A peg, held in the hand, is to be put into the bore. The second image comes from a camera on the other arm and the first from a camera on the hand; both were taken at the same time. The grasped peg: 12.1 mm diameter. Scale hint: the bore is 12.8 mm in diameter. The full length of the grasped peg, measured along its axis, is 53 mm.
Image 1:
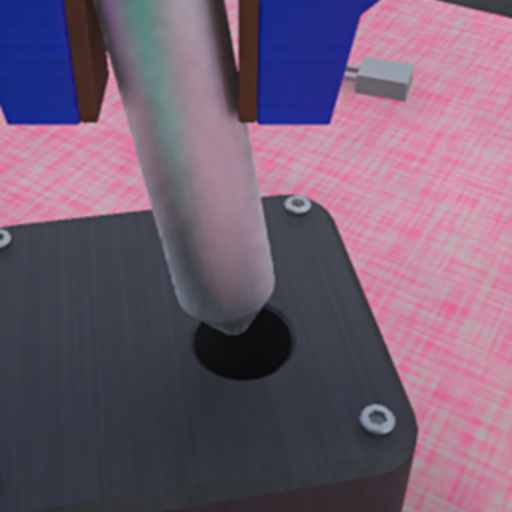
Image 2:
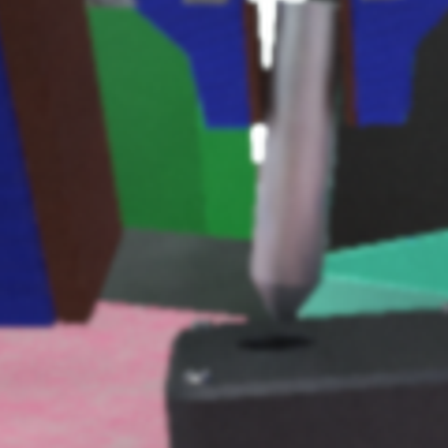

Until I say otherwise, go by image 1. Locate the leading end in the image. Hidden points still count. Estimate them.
[234, 324]

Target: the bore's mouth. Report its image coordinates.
[242, 337]

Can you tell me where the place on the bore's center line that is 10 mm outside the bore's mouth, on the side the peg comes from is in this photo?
[243, 282]

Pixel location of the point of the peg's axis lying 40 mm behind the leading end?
[170, 48]

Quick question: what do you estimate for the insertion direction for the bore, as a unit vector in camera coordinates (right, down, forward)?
[0.00, 0.80, 0.60]

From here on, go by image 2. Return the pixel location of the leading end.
[283, 318]

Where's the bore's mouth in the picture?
[277, 341]

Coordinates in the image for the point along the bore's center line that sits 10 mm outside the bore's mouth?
[273, 283]

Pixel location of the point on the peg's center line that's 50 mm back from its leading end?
[309, 20]

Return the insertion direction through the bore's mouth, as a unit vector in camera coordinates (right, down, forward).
[0.03, 0.97, 0.26]

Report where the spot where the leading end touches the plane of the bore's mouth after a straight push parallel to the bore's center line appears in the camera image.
[284, 340]

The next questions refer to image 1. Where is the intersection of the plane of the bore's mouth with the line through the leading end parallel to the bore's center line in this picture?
[234, 343]

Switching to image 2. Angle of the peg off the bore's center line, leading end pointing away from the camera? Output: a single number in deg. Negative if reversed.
2

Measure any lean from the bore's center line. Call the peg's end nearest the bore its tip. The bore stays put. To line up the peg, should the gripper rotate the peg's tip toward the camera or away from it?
Rotate the tip 2° toward the camera.

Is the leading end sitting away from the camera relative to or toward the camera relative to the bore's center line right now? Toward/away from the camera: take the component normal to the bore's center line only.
away

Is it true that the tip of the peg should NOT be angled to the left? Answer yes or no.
yes

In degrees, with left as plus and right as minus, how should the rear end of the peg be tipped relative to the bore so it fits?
+9°

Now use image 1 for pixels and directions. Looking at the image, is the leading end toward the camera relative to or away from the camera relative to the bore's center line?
toward

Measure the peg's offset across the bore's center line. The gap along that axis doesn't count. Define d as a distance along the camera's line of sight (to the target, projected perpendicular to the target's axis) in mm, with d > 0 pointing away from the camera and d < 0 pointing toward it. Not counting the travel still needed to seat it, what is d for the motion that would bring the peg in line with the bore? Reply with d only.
1.0
